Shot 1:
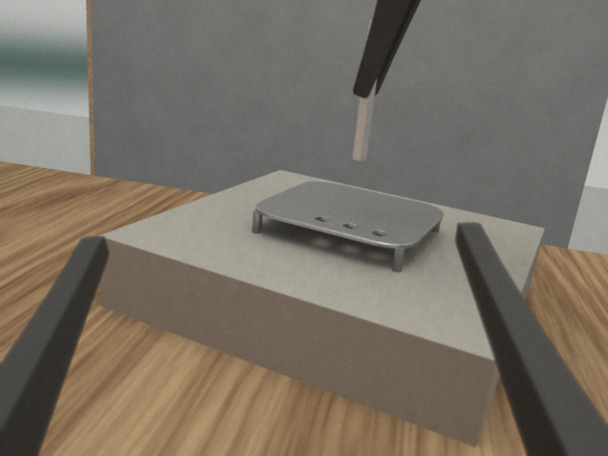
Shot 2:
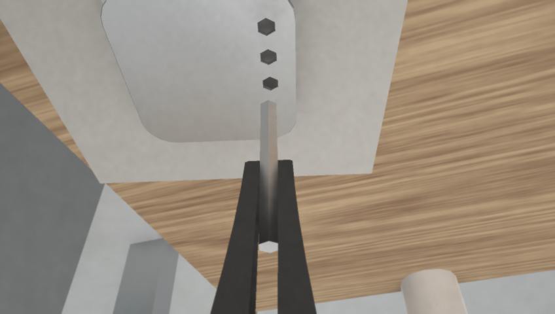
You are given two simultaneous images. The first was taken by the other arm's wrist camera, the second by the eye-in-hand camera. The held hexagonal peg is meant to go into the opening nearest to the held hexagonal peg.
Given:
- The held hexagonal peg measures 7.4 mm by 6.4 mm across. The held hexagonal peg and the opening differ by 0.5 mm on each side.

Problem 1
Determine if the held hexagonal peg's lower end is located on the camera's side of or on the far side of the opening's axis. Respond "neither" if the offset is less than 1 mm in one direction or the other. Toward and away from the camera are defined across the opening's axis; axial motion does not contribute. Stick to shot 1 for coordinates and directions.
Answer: neither
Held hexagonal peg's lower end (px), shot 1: (359, 159)
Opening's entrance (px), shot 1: (350, 225)
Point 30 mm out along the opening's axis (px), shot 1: (357, 168)
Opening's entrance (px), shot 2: (268, 57)
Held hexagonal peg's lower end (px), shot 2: (268, 106)
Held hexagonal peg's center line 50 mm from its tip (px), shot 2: (269, 208)
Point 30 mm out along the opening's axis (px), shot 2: (268, 99)
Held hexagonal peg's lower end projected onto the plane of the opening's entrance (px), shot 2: (268, 56)
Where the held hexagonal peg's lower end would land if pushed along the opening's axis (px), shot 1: (350, 225)
